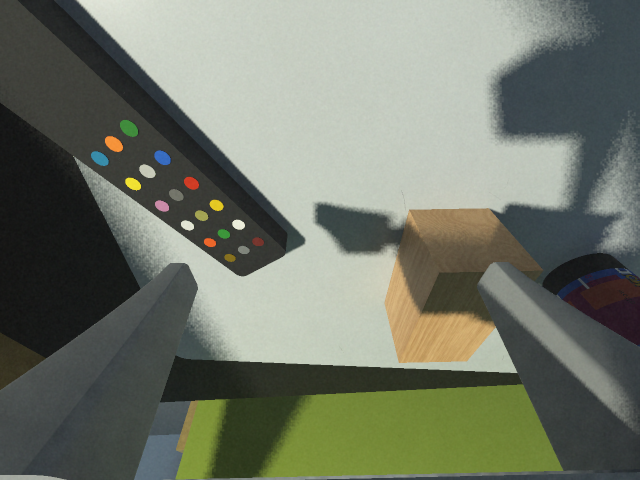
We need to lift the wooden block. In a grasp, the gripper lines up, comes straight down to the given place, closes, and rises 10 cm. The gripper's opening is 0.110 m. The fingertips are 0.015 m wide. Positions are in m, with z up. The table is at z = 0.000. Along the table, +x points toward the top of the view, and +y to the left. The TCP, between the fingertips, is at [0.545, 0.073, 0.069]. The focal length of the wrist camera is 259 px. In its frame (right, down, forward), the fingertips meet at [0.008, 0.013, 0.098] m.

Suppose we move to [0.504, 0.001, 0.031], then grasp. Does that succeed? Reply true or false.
true

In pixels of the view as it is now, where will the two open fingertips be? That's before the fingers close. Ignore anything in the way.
[360, 270] and [542, 269]

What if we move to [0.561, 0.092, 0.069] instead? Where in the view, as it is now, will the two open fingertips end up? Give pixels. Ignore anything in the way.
[118, 243] and [448, 243]

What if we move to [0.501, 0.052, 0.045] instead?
[272, 292] and [467, 291]

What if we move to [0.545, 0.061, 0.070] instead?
[226, 276] and [517, 274]

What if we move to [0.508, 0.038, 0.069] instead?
[294, 325] and [525, 323]
